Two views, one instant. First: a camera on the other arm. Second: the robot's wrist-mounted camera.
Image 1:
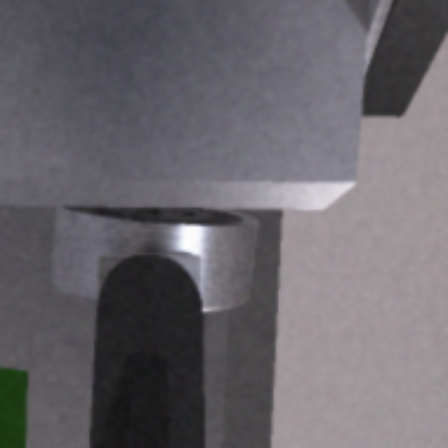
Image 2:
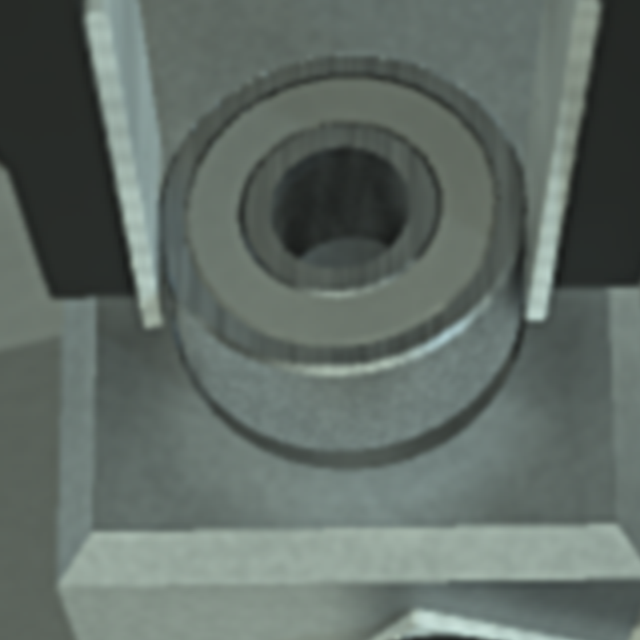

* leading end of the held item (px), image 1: (157, 211)
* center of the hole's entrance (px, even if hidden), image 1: (157, 199)
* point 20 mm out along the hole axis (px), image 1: (153, 407)
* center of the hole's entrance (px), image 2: (348, 305)
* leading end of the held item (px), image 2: (348, 295)
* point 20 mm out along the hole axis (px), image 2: (348, 72)
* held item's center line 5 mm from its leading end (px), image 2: (343, 238)
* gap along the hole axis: 1.0 mm
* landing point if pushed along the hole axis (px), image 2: (348, 305)
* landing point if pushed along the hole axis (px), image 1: (157, 199)
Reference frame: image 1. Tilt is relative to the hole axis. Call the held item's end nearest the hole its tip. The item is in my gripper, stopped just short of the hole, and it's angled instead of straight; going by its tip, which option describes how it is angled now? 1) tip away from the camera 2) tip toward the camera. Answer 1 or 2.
2
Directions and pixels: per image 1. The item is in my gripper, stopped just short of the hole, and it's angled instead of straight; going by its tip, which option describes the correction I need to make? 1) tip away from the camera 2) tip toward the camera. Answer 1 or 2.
1
